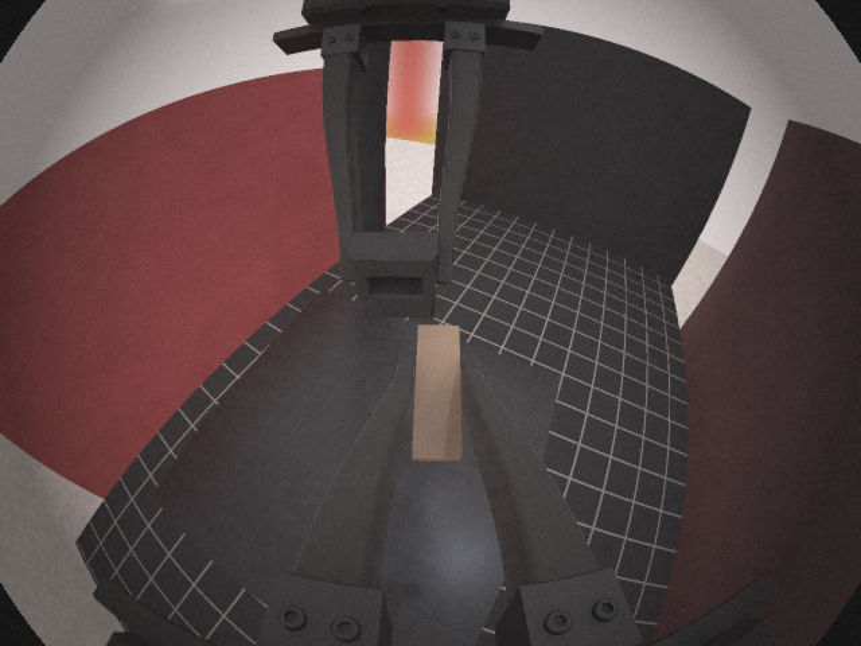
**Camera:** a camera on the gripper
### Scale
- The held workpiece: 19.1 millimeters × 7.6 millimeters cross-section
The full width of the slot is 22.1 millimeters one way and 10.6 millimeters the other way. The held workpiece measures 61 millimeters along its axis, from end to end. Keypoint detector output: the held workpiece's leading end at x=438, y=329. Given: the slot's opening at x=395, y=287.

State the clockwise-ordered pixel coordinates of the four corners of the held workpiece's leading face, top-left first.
x=418, y=324, x=459, y=325, x=457, y=334, x=418, y=333
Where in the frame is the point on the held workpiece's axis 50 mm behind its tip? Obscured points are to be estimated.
x=437, y=432
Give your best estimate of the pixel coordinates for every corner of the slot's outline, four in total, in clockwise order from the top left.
x=368, y=278, x=421, y=279, x=421, y=296, x=371, y=295
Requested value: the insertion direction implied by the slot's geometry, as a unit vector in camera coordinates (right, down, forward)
[0.02, -0.79, 0.61]
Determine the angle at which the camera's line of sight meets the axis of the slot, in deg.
46°
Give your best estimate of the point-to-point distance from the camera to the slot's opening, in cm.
13.2 cm
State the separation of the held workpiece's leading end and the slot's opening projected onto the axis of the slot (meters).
0.0020 m
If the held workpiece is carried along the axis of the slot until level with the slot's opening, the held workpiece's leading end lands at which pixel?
x=438, y=325
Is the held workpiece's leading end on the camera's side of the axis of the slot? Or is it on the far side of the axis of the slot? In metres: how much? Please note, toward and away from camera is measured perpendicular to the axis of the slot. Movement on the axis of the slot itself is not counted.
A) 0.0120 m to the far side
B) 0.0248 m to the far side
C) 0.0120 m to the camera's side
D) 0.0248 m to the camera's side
B
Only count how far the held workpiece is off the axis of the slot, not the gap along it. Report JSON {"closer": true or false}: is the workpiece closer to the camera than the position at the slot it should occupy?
{"closer": false}
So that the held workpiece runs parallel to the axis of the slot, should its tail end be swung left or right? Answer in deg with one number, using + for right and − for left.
0
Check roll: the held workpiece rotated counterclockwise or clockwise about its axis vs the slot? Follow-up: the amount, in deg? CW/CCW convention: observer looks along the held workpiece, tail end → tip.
0°
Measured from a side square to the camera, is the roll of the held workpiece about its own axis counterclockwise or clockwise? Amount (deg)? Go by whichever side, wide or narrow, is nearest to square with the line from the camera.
clockwise, 2°
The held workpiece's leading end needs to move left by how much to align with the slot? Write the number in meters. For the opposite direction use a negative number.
0.0201
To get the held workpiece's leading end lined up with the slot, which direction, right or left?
left
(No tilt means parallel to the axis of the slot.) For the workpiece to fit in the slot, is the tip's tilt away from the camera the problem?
No
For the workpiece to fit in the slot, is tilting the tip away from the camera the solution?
Yes
